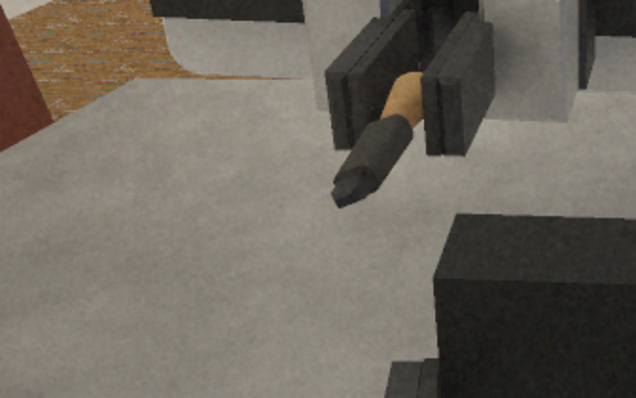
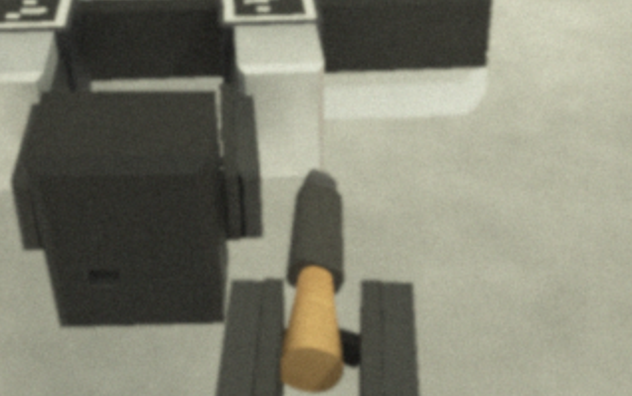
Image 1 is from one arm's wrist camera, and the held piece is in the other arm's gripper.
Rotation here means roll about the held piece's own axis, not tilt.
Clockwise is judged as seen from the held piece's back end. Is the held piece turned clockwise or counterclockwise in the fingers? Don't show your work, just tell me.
Clockwise
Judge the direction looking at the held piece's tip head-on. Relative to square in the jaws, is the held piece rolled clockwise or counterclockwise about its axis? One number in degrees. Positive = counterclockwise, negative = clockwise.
23.0
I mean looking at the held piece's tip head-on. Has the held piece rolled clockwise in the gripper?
No
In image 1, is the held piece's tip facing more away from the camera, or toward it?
Toward
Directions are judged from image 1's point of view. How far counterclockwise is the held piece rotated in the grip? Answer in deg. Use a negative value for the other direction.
23.0
